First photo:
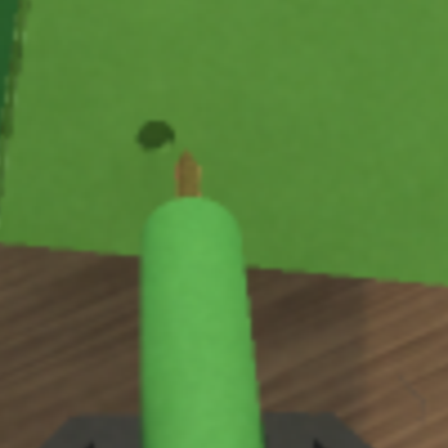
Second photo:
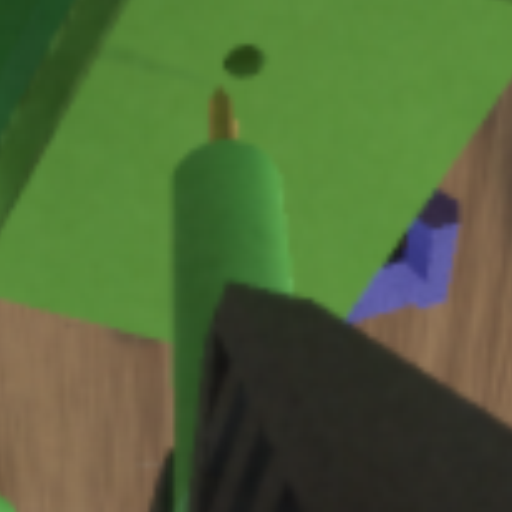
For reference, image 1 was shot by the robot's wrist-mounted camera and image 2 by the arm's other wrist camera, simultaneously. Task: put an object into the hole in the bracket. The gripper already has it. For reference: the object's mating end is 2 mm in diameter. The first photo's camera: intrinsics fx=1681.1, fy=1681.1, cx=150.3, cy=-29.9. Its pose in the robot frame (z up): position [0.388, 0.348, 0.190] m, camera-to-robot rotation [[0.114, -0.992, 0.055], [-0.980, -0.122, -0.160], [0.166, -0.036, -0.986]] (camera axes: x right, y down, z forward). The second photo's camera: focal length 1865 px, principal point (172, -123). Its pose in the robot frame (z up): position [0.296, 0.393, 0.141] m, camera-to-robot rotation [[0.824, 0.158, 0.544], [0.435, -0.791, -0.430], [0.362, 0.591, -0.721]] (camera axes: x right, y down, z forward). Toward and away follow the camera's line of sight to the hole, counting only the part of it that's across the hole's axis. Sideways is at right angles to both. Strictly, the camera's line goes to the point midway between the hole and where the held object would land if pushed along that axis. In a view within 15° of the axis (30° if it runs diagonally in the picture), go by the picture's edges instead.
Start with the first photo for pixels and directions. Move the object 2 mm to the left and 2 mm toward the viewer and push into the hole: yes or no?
No. Swing the object's rear end 10° to the right and 6° toward the viewer, pivoting on its tip. Then make that move, and push it straight in.
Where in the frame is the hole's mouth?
(155, 137)
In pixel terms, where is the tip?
(186, 150)
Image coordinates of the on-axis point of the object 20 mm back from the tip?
(193, 279)
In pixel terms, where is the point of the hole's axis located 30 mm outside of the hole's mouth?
(213, 279)
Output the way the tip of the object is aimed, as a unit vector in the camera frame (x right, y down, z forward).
[-0.01, -0.39, 0.92]
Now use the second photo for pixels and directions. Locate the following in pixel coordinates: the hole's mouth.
(244, 61)
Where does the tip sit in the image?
(219, 87)
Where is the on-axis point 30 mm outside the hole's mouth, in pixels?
(319, 346)
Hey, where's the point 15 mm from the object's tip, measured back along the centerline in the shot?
(225, 191)
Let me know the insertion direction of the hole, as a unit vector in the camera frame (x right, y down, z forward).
[-0.13, -0.53, 0.84]
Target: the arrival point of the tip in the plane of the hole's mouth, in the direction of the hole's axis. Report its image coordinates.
(219, 85)
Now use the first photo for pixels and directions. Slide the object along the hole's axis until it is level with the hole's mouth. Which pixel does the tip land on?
(185, 150)
